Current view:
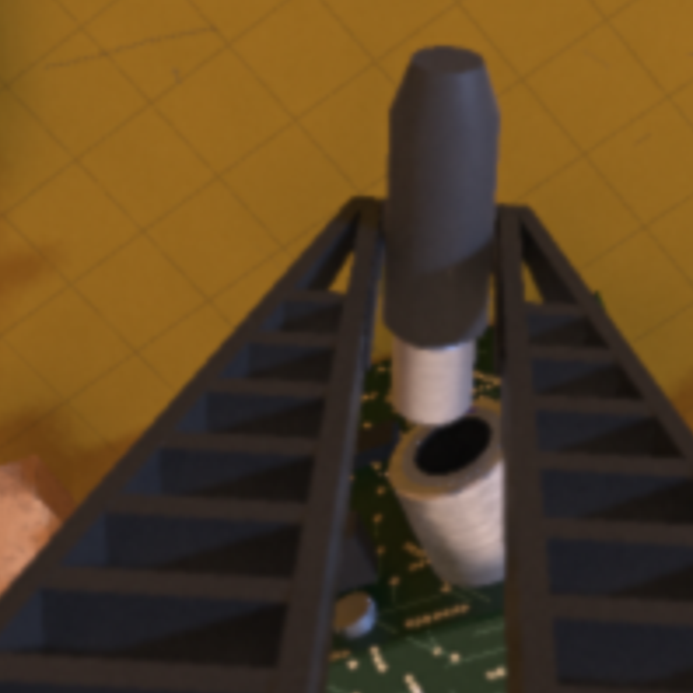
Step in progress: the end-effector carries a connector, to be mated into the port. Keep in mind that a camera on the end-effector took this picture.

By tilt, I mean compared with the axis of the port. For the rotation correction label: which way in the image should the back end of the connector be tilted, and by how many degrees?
Left, 23°
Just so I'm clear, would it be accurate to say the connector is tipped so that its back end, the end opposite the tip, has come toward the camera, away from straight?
Yes
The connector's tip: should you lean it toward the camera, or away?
toward
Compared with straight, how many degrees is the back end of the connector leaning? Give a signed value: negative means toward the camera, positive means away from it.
-7°
